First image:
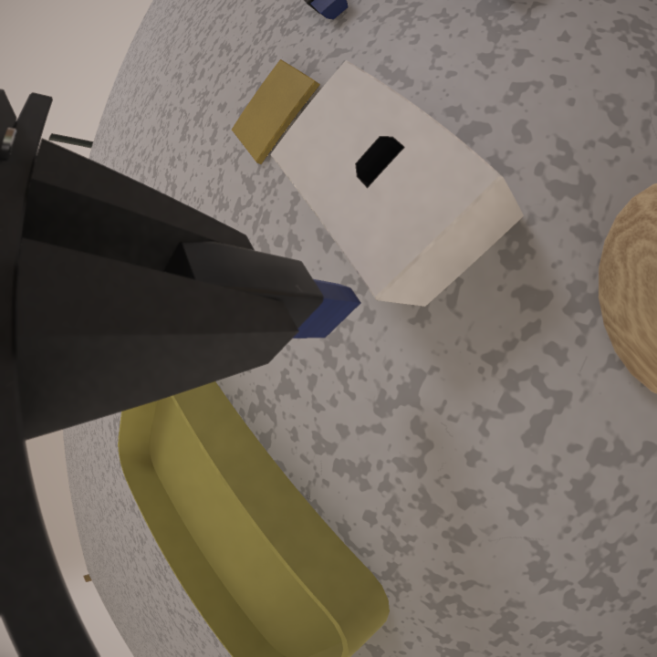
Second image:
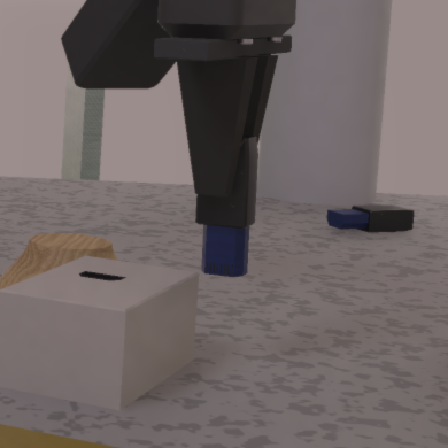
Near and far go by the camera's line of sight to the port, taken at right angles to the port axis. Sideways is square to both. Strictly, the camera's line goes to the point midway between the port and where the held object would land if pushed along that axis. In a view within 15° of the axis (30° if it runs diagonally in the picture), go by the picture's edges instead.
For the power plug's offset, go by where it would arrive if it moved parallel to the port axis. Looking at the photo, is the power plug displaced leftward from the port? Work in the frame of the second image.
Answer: No
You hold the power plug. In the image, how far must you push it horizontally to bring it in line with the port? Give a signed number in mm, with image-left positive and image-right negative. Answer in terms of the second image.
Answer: +39.4 mm
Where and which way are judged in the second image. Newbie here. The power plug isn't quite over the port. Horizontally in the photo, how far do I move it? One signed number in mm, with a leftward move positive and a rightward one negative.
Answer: +39.4 mm
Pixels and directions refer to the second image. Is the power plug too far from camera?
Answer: Yes
